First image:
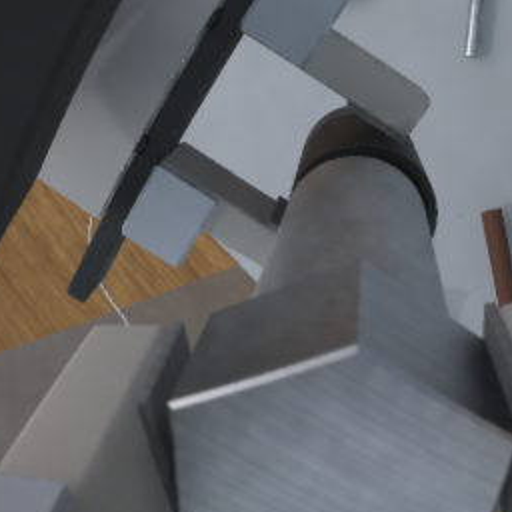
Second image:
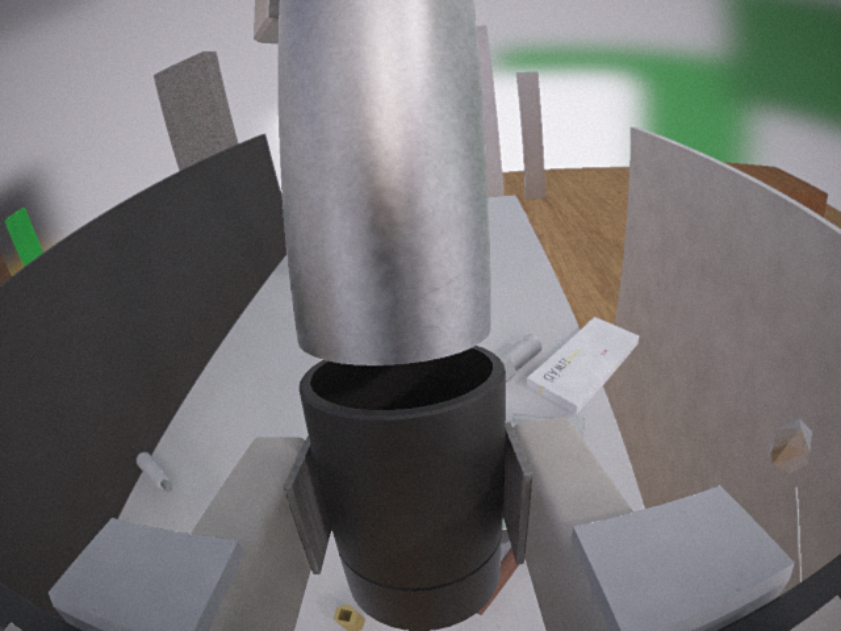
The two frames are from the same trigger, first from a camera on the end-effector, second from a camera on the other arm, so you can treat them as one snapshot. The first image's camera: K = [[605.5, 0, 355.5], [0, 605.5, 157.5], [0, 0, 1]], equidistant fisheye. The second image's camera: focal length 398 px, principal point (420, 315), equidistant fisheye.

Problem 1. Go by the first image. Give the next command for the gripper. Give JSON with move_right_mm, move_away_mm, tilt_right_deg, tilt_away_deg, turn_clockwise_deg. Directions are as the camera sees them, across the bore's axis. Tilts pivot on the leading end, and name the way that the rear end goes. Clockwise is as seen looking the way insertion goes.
{"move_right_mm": 1.5, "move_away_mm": 1.5, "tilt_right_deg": 2, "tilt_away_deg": 0, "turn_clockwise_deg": 0}
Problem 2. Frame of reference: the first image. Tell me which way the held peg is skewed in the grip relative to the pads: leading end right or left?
Right
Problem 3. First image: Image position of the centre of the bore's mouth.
(362, 218)
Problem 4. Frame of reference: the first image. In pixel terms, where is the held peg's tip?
(355, 223)
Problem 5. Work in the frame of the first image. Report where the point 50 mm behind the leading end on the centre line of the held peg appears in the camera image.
(345, 366)
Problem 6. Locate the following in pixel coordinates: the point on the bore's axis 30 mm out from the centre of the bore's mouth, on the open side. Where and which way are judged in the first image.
(366, 280)
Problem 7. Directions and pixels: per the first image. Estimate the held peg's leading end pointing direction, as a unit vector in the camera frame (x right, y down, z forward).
[0.03, -0.26, 0.96]
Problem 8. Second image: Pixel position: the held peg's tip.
(393, 328)
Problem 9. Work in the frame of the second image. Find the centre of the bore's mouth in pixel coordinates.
(401, 368)
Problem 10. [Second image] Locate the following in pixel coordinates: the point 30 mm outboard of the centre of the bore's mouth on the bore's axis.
(383, 173)
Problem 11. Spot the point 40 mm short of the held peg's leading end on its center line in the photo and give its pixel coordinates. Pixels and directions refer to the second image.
(378, 58)
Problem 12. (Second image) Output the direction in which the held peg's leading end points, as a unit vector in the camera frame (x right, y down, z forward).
[0.05, 0.96, 0.26]
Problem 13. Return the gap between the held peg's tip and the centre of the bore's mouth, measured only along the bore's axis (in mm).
7 mm
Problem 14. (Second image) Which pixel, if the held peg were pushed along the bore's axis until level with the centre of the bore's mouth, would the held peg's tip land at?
(398, 373)
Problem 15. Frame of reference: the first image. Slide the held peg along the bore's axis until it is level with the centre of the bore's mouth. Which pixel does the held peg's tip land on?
(355, 211)
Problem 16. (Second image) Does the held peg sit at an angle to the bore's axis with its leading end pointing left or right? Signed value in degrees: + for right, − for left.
-1
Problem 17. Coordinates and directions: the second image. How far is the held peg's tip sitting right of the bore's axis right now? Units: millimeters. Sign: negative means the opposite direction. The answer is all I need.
0
